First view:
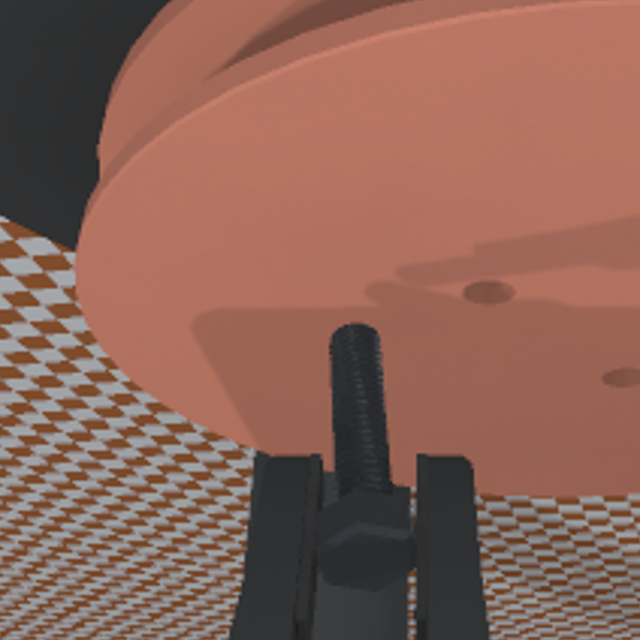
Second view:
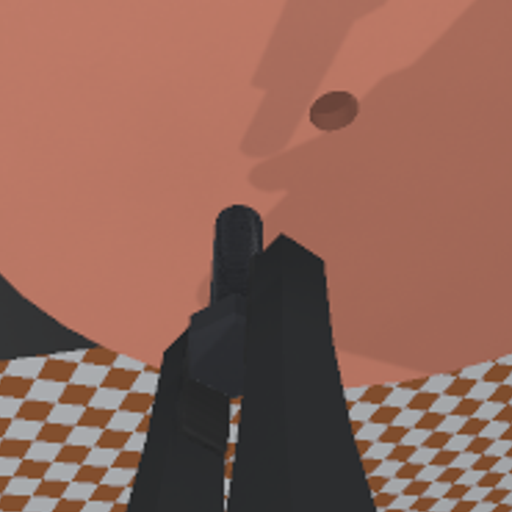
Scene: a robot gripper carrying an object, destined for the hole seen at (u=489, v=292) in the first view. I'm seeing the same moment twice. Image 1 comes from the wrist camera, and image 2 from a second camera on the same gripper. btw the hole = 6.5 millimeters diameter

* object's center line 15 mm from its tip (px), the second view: (237,290)
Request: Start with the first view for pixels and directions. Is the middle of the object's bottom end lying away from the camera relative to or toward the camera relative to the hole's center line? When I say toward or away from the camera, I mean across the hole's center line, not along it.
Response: toward
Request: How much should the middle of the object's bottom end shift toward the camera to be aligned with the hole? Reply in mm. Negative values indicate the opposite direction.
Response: -4.7
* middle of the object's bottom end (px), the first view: (354,340)
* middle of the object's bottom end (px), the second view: (238,224)
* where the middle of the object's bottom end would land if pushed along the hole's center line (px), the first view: (357,274)
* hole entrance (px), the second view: (334,111)
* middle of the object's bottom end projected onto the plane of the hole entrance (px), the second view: (226,179)
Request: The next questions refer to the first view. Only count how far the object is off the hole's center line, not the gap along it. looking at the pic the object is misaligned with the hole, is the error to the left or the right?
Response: to the left
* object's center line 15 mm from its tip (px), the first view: (361,448)
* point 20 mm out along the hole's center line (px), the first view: (495,458)
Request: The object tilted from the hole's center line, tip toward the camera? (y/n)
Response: no
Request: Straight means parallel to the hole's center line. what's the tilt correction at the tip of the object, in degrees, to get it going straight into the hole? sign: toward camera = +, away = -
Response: +19°
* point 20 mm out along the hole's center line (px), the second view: (377,222)
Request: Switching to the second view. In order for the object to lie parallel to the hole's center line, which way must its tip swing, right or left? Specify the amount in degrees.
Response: 7 degrees left
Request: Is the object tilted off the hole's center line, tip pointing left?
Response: no
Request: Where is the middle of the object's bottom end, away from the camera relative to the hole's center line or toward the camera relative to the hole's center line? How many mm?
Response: 5.6 mm away
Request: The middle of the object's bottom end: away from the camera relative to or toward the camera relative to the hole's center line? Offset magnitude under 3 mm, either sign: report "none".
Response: away
